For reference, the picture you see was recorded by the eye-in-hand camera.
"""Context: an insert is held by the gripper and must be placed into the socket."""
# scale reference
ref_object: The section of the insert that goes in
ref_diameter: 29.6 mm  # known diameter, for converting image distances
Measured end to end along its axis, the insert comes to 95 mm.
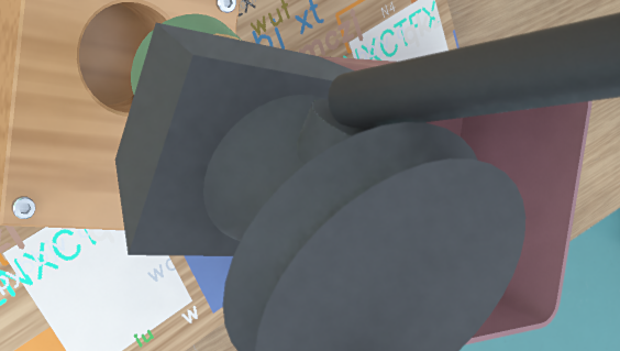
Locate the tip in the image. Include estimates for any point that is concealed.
(185, 68)

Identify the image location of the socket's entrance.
(133, 58)

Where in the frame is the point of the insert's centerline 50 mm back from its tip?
(280, 171)

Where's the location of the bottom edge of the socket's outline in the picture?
(126, 112)

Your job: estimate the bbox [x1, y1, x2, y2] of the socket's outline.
[80, 2, 182, 113]

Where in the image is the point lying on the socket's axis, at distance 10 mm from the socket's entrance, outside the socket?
(148, 61)

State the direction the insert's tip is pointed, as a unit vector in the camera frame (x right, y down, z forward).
[-0.52, -0.58, 0.62]

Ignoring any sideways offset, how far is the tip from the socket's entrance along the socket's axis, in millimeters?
31 mm

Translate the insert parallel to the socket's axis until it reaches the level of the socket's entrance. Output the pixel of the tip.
(134, 58)

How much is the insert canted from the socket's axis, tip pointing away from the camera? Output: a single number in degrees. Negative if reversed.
-2

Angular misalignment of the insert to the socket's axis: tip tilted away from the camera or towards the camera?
towards

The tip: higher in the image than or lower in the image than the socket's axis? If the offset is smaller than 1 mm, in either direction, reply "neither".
neither

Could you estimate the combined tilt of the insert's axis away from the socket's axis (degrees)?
21°
